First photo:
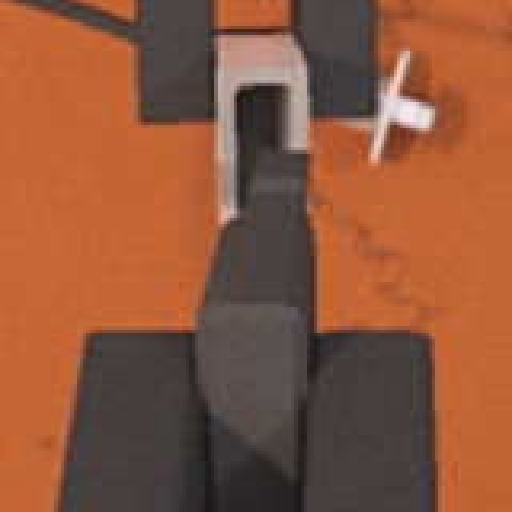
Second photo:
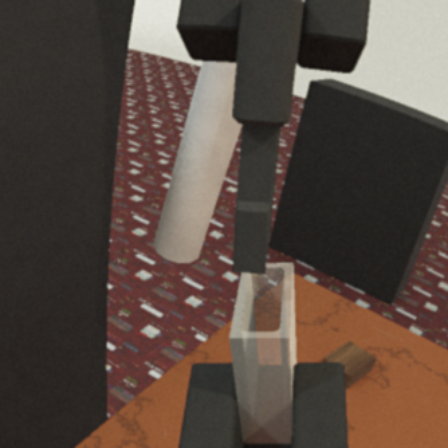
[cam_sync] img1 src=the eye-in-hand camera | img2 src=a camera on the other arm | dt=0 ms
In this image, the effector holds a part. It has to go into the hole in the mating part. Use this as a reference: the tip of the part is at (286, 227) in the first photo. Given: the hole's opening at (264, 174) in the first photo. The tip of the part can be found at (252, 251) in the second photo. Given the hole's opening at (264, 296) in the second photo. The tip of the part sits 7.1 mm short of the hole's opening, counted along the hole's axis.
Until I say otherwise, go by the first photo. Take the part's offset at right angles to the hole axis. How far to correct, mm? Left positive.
1 mm

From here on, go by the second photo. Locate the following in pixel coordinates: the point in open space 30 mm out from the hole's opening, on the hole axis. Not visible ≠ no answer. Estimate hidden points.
(254, 138)

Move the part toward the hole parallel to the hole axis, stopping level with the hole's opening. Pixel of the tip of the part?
(255, 284)

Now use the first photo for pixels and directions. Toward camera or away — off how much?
5 mm away from the camera.

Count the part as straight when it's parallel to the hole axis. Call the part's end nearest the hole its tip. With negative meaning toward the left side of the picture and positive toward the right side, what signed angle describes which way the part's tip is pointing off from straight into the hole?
+8°

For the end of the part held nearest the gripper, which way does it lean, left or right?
left

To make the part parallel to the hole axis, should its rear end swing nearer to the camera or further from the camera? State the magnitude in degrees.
4° nearer

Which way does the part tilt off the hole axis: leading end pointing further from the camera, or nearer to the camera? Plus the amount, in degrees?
4° nearer

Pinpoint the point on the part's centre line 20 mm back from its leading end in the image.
(274, 306)

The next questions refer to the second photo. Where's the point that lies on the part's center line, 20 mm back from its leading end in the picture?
(261, 145)

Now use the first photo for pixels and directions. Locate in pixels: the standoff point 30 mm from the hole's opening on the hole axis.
(280, 255)

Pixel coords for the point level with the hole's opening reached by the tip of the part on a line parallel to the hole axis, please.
(282, 209)

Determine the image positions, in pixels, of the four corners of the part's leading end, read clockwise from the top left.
(258, 150), (311, 150), (313, 301), (263, 301)

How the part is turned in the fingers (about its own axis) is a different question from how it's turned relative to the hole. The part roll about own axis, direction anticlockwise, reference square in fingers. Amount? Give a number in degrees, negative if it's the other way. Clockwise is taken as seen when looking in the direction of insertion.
0
